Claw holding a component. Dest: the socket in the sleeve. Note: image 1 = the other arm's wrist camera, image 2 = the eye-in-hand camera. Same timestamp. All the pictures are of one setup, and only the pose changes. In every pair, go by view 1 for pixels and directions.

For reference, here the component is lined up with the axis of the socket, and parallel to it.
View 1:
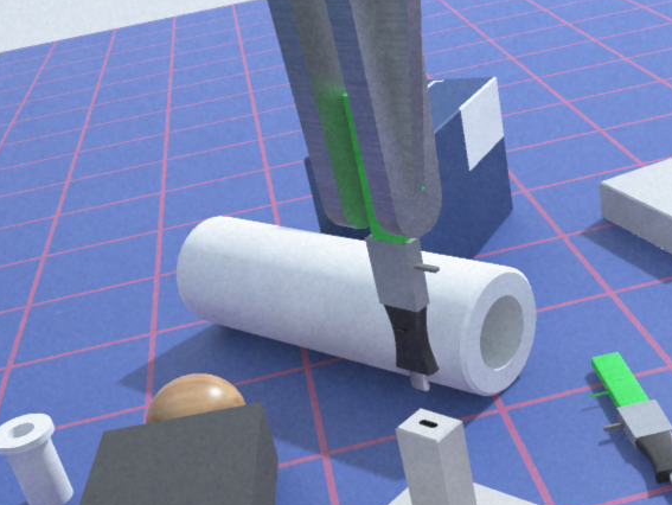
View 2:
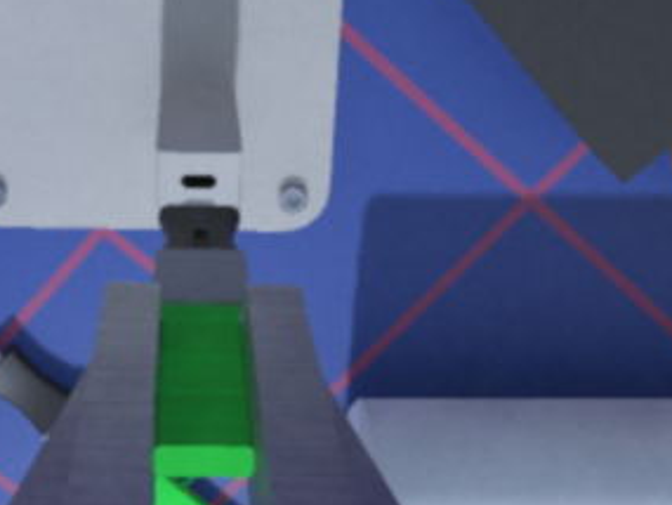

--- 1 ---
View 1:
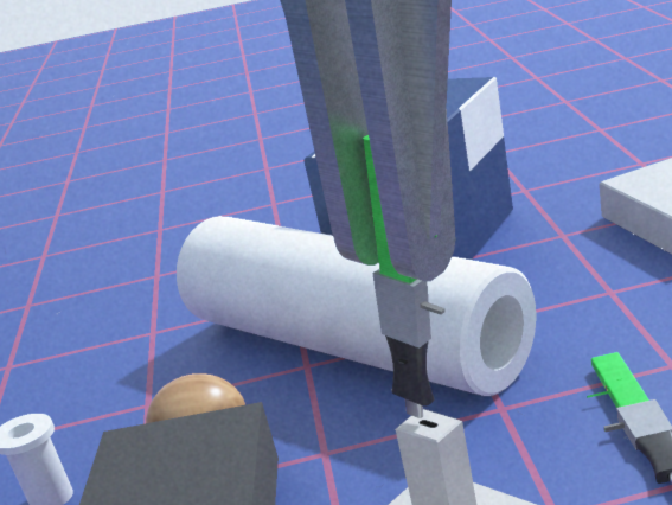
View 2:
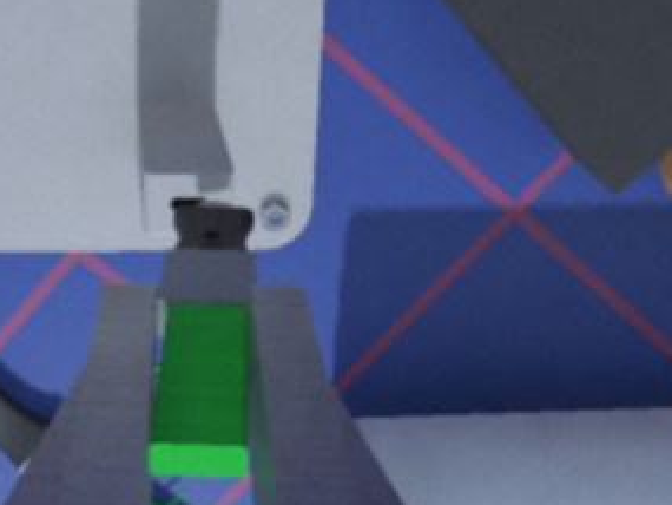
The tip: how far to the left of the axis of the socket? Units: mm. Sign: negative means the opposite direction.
2.2
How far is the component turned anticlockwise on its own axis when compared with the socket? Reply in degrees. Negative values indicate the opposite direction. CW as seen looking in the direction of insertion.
0
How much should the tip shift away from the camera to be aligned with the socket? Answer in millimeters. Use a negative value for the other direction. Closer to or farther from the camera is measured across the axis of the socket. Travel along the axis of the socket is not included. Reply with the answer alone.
-1.9
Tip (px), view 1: (415, 414)
